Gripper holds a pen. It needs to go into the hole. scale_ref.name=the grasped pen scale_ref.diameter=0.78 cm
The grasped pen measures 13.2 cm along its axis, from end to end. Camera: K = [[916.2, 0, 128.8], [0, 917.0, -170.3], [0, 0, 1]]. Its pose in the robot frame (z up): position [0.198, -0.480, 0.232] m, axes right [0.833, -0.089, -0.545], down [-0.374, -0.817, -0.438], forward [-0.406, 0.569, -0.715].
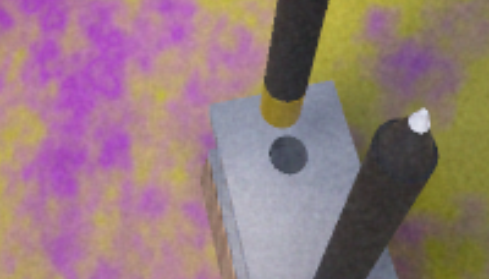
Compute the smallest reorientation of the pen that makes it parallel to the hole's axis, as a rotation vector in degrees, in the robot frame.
[2, -2, -1]
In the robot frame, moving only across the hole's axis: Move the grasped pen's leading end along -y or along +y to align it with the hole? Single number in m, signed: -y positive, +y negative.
0.0003
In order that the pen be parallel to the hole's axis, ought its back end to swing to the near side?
yes
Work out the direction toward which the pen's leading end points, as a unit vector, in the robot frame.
[-0.52, -0.09, -0.85]
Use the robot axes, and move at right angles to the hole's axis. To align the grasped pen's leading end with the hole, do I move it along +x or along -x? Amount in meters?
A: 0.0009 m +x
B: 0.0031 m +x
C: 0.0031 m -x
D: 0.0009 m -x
B
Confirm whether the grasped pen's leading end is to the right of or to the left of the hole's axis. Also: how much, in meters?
0.0034 m left
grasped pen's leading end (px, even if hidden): [279, 110]
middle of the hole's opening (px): [288, 154]
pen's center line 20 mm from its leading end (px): [289, 65]
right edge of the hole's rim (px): [307, 160]
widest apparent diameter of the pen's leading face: 31 px
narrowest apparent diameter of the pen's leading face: 28 px
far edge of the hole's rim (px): [292, 136]
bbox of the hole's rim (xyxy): [269, 135, 307, 174]
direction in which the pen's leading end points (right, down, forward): [0.04, 0.64, 0.77]
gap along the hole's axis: 0.0264 m
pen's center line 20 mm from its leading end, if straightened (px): [286, 69]
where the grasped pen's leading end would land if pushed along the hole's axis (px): [271, 155]
